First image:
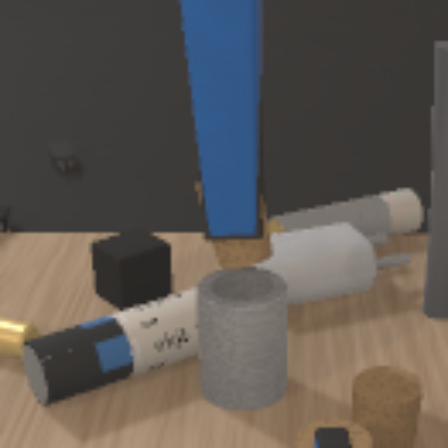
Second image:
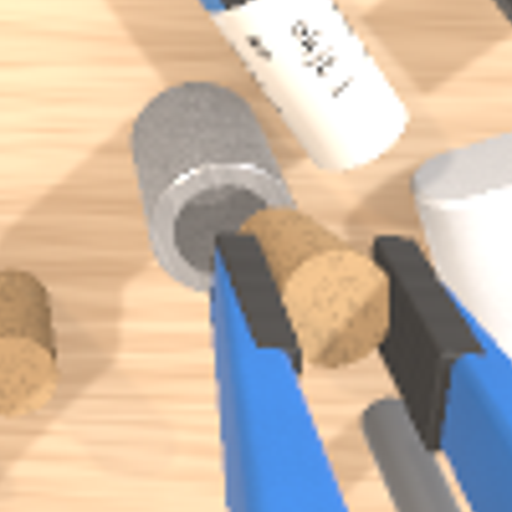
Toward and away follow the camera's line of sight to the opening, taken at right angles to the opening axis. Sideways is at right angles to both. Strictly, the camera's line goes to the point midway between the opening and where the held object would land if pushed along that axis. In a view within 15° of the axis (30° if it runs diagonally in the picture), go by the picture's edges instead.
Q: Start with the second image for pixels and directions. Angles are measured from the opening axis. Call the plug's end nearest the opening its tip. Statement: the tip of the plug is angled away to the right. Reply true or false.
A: false

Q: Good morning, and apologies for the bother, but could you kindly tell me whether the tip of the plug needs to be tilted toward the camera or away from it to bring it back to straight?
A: Toward

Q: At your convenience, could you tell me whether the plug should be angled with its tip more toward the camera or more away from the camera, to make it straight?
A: Toward

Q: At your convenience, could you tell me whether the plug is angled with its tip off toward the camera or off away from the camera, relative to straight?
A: Away

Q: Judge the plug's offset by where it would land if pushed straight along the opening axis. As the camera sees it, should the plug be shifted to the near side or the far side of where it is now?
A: the near side

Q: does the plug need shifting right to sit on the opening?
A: no

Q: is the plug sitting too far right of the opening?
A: yes
